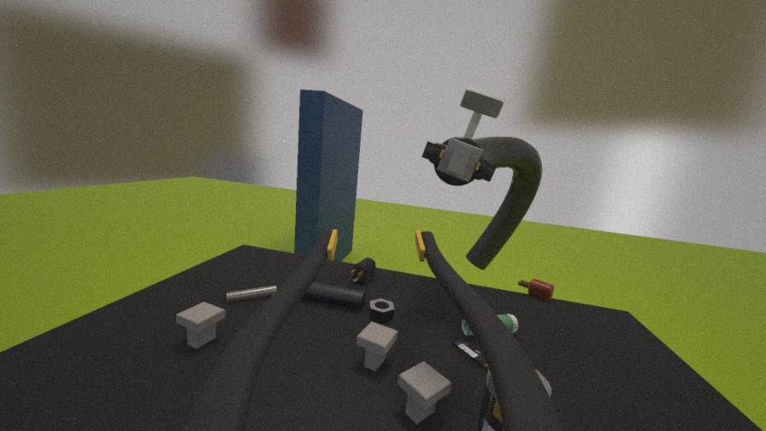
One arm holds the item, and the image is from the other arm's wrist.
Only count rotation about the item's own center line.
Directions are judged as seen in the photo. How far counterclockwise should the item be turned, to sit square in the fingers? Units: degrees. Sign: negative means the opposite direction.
+2
